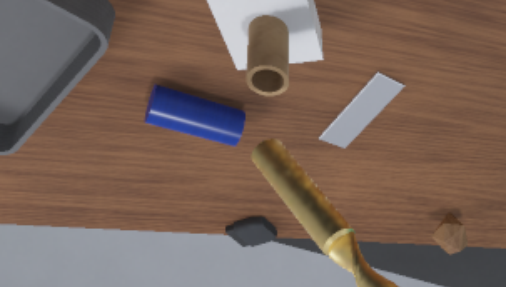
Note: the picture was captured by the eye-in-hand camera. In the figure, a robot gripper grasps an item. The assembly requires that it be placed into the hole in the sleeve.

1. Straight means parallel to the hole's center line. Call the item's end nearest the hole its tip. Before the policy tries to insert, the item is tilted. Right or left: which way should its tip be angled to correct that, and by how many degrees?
Right, 28 degrees

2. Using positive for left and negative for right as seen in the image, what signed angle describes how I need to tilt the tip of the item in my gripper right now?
-28°

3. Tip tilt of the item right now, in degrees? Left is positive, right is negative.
+28°
